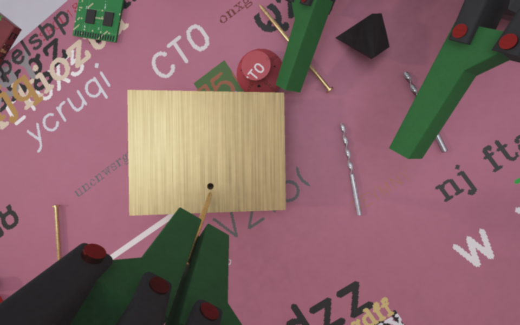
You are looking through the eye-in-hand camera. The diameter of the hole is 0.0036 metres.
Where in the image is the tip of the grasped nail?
(210, 192)
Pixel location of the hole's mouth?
(210, 186)
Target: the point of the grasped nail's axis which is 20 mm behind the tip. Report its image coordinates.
(206, 206)
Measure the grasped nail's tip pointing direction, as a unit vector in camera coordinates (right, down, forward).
[-0.04, -0.23, 0.97]
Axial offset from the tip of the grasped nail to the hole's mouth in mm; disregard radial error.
Can't tell exactly when looking along the axis: roughly 0 to 19 mm. A look from the side would help.
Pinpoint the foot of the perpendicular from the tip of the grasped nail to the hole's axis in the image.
(210, 187)
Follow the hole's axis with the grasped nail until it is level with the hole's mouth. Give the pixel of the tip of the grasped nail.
(211, 191)
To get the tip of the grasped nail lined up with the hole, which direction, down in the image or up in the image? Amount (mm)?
Up, 2.6 mm
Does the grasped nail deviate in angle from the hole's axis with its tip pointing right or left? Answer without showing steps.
Right
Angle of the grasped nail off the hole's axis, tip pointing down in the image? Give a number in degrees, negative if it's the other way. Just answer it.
-13
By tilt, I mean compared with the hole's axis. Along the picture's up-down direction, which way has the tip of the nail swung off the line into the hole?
Upward
